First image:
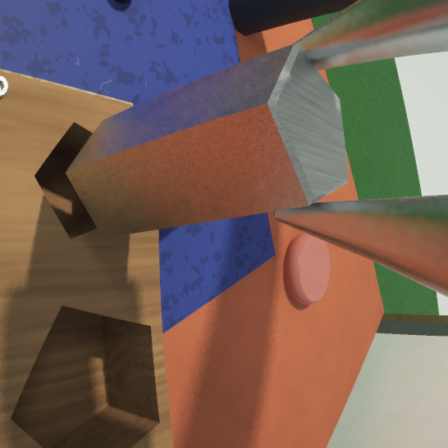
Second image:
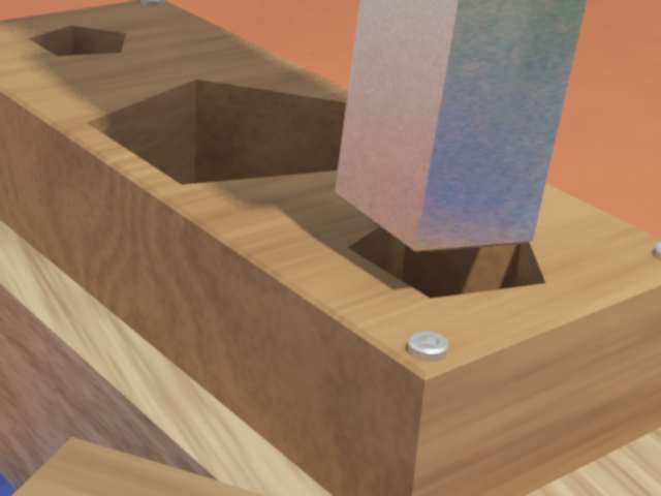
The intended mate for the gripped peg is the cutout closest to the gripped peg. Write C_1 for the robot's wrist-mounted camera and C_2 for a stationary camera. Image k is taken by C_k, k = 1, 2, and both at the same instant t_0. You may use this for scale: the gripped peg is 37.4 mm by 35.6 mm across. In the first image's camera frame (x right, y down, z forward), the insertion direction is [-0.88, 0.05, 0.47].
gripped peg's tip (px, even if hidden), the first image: [114, 180]
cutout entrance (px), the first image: [86, 181]
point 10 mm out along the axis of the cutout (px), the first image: [103, 178]
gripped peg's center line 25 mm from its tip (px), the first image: [167, 164]
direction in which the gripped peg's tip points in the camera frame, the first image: [-0.88, 0.13, 0.46]
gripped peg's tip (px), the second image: [438, 207]
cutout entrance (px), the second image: [451, 251]
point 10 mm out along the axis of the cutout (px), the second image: [456, 204]
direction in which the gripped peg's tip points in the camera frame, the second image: [-0.11, 0.85, 0.51]
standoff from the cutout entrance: 10.3 mm
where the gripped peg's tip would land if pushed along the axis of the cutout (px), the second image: [433, 256]
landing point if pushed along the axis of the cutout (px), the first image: [96, 183]
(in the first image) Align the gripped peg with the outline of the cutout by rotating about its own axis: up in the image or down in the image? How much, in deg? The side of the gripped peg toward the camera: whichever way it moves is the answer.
1 degree down
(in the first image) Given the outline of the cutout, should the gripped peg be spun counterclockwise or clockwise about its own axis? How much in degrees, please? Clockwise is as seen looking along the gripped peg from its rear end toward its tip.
1 degree counterclockwise
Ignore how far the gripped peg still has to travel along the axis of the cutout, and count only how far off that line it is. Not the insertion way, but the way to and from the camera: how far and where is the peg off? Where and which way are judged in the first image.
4.2 mm too far from the camera
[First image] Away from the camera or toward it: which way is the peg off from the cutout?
away
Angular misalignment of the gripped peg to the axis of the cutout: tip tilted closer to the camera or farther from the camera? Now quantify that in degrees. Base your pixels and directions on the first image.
1 degree closer
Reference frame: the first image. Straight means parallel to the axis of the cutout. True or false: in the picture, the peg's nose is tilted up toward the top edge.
False
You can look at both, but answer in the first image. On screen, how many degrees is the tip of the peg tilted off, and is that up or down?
5°, down
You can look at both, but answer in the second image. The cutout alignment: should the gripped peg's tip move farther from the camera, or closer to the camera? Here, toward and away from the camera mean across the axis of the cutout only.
farther
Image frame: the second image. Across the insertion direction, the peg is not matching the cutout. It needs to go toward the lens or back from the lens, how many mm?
Back from the lens, 2.9 mm.
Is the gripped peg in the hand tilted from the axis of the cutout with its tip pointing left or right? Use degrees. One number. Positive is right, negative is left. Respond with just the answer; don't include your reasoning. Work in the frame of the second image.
-3
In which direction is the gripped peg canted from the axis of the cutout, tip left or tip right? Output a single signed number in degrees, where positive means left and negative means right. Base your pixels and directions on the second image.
3
